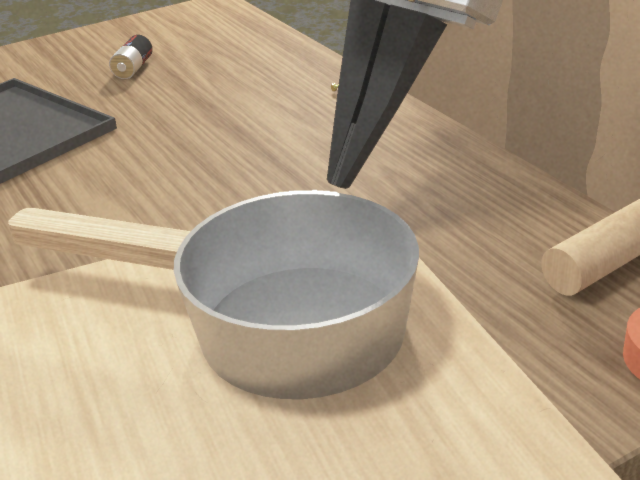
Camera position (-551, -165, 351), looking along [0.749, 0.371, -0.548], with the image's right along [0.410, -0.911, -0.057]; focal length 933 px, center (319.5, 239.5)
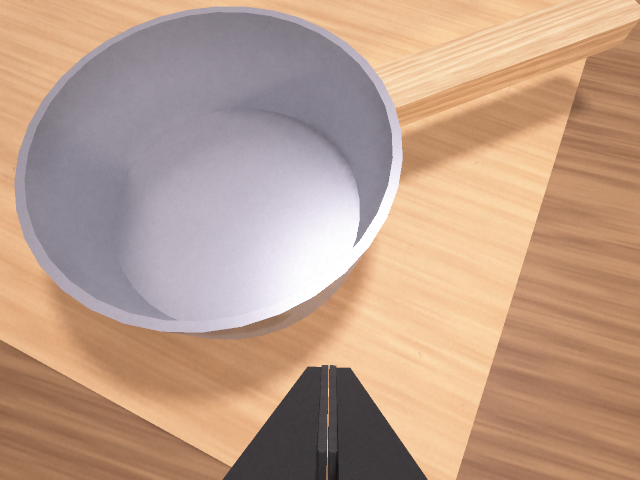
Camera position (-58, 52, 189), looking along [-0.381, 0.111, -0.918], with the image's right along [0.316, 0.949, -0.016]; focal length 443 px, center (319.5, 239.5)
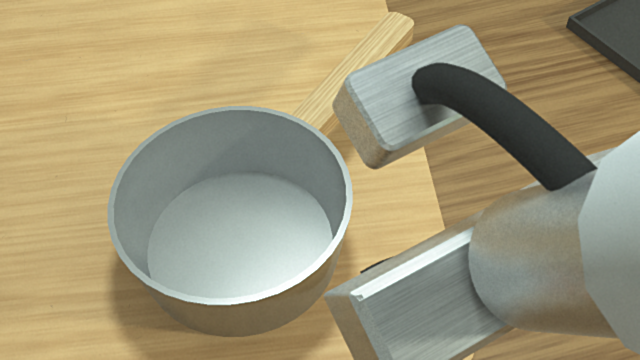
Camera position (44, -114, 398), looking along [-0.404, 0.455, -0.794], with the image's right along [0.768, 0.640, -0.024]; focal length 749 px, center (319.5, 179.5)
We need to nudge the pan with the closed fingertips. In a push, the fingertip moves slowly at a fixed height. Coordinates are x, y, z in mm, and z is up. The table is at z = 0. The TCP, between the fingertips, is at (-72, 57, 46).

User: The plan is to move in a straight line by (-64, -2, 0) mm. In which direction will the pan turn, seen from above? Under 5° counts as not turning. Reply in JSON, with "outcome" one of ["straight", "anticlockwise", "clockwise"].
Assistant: {"outcome": "straight"}

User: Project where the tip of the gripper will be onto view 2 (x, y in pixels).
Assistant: (267, 205)

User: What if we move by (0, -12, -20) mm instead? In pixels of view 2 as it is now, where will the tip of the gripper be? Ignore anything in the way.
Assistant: (294, 397)

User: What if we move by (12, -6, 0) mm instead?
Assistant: (321, 425)

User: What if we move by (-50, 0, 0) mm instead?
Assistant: (282, 237)

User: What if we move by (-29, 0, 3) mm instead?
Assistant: (300, 290)

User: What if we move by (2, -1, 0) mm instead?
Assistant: (326, 387)

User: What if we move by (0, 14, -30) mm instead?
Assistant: (363, 375)

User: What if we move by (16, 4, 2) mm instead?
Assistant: (361, 428)
